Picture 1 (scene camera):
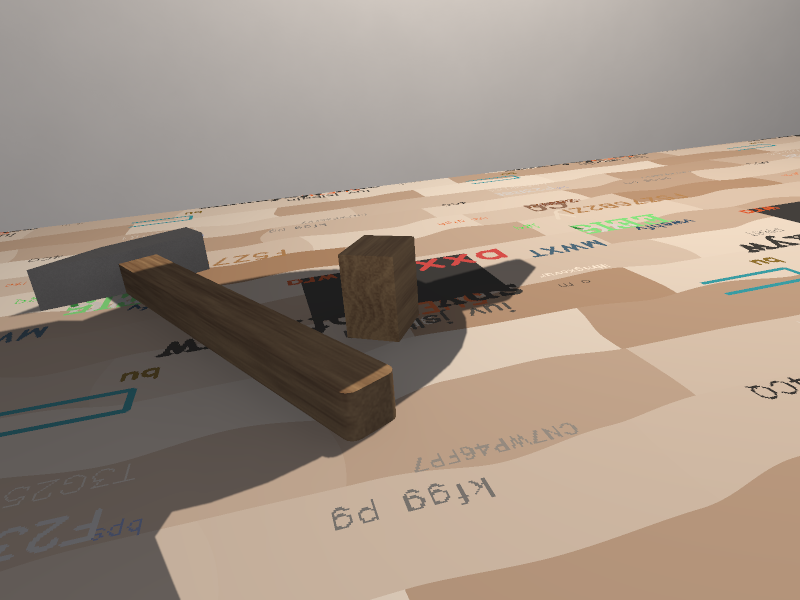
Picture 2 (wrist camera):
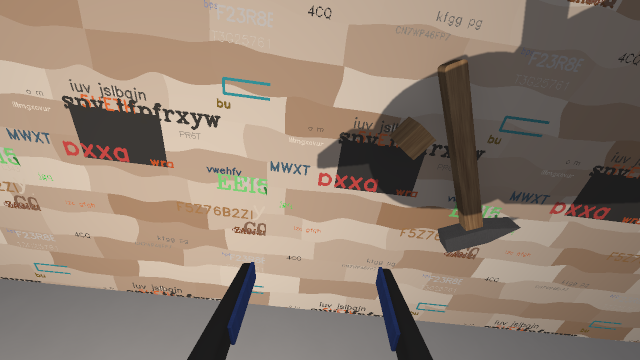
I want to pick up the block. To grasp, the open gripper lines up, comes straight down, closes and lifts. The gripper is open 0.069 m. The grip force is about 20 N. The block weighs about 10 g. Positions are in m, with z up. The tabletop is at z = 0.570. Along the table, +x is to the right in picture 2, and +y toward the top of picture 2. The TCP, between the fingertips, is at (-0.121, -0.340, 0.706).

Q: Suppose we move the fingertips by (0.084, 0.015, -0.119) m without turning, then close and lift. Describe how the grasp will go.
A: The fingers miss it, and close on air.

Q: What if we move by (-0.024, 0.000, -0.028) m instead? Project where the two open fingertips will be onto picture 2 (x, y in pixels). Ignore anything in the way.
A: (230, 237) and (332, 241)

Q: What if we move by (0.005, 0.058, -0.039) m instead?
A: (269, 150) and (383, 154)

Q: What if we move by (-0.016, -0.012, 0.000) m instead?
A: (230, 284) and (346, 289)
